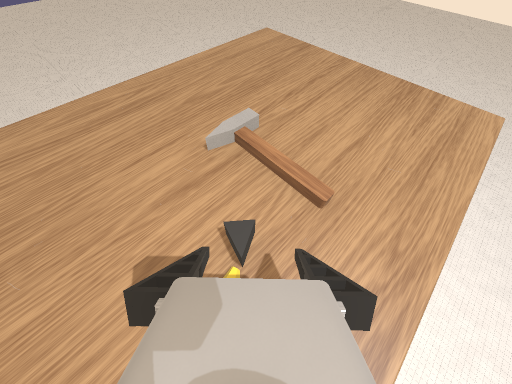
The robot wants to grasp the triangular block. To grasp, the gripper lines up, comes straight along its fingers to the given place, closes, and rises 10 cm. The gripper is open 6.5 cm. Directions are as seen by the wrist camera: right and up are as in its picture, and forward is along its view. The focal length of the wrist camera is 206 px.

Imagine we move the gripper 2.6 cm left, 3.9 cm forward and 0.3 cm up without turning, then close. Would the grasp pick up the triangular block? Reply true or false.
true

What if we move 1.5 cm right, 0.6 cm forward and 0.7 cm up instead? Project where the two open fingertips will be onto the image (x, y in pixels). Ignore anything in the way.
[230, 240] and [312, 242]

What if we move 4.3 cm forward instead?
[219, 238] and [286, 240]

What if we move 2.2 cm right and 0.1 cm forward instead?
[239, 250] and [323, 252]

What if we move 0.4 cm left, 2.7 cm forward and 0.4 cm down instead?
[212, 247] and [284, 248]

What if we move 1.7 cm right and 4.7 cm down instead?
[231, 312] and [316, 314]

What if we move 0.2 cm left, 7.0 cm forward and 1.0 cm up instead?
[221, 223] and [280, 225]
